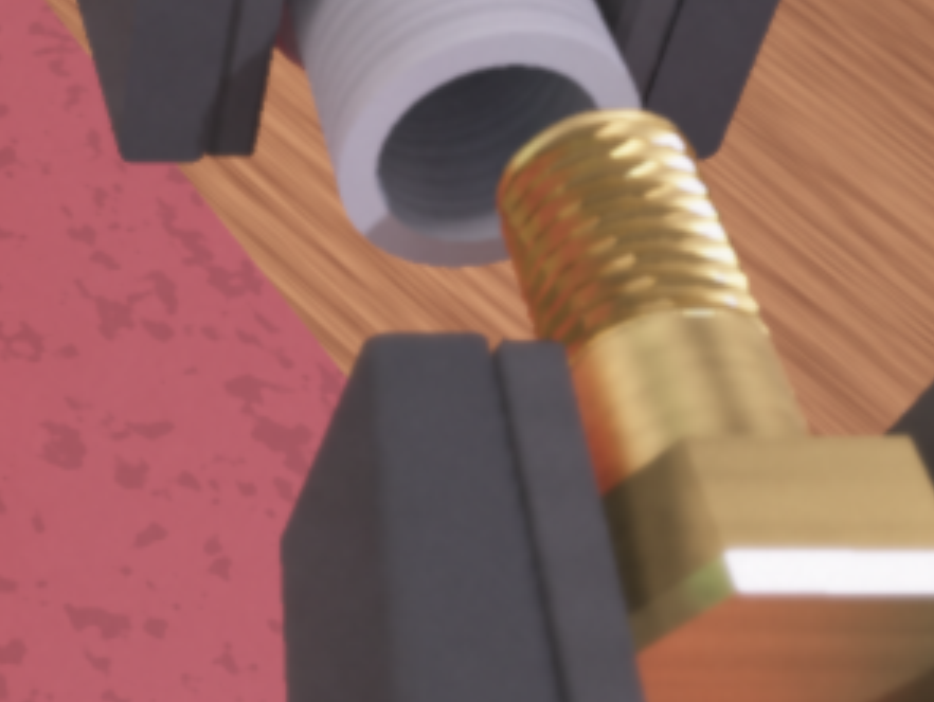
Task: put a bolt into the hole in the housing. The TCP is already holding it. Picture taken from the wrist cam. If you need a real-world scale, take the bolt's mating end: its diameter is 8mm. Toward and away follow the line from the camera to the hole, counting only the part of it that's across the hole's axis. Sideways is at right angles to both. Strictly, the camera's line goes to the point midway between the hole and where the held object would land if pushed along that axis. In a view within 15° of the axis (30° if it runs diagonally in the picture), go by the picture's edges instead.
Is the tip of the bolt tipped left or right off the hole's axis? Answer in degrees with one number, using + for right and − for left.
+2
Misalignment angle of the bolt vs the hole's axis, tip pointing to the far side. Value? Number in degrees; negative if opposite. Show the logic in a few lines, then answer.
Tip at (590,178)
20 mm back along its center line: (730,559)
If it were straight, that would be at (746,542)
The difference has a component of 11.7 px to the far side
At about 17.39 px/mm, that's 11.7 / 17.39 = 0.7 mm
Its rear end leans asin(0.7 / 20) = 2° that way, so its tip points to the near side
=> -2
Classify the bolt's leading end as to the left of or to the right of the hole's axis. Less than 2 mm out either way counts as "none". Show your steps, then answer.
Tip at (590,178), hole at (488,156)
Gap along the axis ≈ 1.5 mm
Pushed straight in, it lands at (581,156)
Its miss has a component of 86.3 px right
Scale that way ≈ 25.55 px/mm
Offset = 86.3 / 25.55 = 3.4 mm
=> right
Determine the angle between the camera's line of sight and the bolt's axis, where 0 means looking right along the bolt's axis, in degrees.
45 deg
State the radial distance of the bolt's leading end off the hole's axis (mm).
3.9 mm
